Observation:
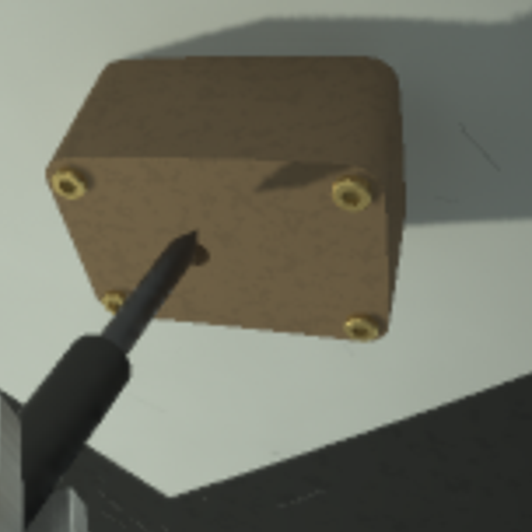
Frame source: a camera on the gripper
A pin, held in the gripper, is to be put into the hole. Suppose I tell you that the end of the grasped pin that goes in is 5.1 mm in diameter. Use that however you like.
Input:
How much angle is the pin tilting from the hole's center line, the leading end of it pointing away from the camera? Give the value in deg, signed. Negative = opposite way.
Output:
13
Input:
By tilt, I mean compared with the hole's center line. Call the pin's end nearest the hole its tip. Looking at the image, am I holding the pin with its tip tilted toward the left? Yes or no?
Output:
No
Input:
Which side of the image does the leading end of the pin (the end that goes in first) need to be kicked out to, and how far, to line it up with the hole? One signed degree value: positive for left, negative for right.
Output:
9°
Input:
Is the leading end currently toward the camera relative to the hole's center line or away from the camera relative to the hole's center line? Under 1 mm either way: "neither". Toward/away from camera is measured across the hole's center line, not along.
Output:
Toward
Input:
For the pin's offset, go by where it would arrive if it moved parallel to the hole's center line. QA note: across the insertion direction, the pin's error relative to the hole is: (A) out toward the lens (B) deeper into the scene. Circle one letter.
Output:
A
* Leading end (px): (196,231)
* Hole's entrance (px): (193,253)
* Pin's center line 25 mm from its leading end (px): (140,307)
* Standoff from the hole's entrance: 8.9 mm
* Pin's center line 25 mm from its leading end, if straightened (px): (154,341)
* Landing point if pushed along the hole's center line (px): (208,198)
